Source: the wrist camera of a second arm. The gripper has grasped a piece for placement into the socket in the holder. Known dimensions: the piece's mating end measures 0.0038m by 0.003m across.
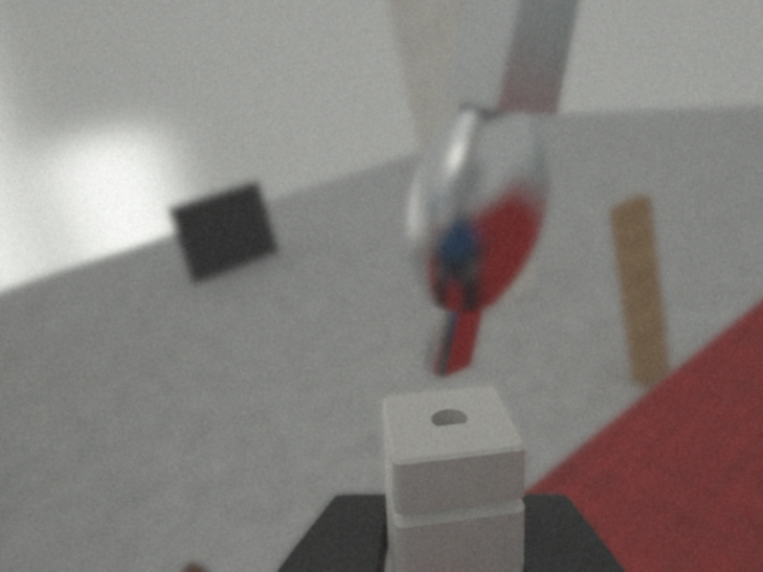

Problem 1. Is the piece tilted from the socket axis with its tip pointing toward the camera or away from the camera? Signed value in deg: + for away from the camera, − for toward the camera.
2

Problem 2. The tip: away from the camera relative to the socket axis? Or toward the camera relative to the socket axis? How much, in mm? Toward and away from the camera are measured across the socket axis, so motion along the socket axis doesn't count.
25.3 mm toward

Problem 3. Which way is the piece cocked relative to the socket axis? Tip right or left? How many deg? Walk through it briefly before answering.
Tip at x=446, y=366
20 mm back along its center line: x=505, y=90
If it were straight, that would be at x=442, y=84
The difference has a component of 62.4 px right
At about 15.45 px/mm, that's 62.4 / 15.45 = 4.0 mm
Its rear end leans asin(4.0 / 20) = 12° that way, so its tip points left
Answer: 12 deg left

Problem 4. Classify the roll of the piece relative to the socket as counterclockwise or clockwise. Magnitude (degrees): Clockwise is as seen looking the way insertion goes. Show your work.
Across its tip, its midline runs from x=431, y=357 to x=462, y=375
Matched to the socket, that would run from x=443, y=356 to x=450, y=377
So it's rolled about 41° counterclockwise
Answer: 41 deg counterclockwise

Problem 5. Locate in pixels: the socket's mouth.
x=449, y=418

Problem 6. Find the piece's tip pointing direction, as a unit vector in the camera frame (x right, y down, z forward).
[-0.19, 0.94, 0.27]

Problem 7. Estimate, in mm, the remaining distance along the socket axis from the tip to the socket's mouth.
19.0 mm

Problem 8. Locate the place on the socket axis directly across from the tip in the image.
x=447, y=263

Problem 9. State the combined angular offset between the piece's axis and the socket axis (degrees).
12
